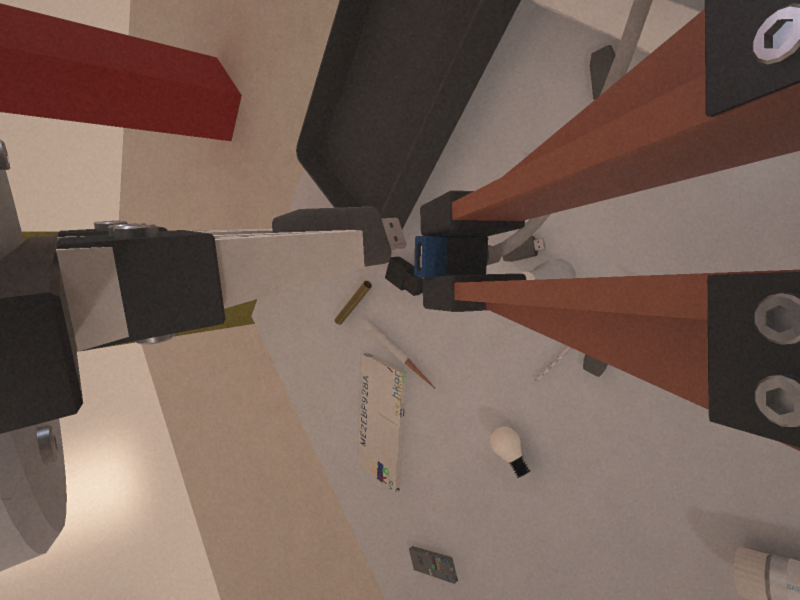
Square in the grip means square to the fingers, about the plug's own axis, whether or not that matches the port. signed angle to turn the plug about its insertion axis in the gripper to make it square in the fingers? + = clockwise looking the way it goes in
+24°
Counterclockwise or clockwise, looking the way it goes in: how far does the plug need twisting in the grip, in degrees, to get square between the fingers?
clockwise, 24 degrees
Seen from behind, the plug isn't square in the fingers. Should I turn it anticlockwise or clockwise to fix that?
clockwise
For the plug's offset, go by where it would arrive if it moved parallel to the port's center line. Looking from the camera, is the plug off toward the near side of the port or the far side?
Near side
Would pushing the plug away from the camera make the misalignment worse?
No
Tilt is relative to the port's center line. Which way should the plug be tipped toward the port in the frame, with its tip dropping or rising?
dropping
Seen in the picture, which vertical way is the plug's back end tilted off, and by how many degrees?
Down, 4°
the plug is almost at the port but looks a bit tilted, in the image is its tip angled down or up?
its tip is angled up.
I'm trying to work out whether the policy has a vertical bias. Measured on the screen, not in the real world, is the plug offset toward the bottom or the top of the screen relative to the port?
Top
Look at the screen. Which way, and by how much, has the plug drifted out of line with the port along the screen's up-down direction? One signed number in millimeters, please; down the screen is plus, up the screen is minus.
-6.7 mm
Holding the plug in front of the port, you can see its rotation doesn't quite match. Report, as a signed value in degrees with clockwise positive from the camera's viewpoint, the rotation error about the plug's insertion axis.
-24 degrees
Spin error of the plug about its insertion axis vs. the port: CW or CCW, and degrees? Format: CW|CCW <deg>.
CCW 24
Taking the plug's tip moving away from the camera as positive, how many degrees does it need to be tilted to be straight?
-16°
